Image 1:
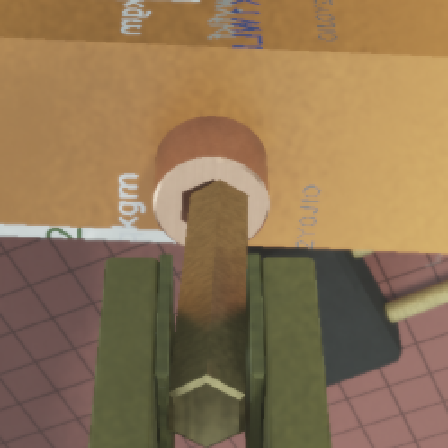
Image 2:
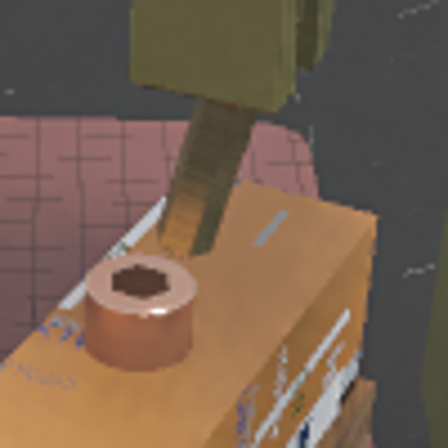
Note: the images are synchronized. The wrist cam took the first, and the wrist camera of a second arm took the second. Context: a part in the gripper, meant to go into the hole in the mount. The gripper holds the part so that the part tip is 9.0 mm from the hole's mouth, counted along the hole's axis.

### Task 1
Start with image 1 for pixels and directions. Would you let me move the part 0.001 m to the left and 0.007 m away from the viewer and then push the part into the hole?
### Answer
No. Tilt the part's back end 12° away from the viewer, pivoting on its tip. Turn it 3° clockwise, as seen from its back end. Then make that move, and slide it straight in.
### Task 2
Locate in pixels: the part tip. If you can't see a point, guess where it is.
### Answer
(219, 208)
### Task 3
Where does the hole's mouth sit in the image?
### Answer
(211, 207)
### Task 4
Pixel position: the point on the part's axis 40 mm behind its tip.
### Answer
(209, 369)
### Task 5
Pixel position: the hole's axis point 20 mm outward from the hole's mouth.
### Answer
(211, 301)
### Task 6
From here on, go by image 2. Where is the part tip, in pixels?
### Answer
(182, 243)
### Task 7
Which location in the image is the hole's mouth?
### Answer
(140, 281)
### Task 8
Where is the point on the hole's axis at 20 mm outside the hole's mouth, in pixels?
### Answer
(146, 162)
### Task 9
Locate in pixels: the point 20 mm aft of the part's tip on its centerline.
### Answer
(220, 125)
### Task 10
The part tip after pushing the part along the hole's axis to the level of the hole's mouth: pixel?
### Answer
(178, 296)
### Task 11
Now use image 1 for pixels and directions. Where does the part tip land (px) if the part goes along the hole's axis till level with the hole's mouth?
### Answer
(219, 168)
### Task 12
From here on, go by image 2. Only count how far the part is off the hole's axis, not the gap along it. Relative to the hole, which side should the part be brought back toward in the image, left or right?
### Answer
Left
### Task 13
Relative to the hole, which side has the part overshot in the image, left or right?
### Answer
Right
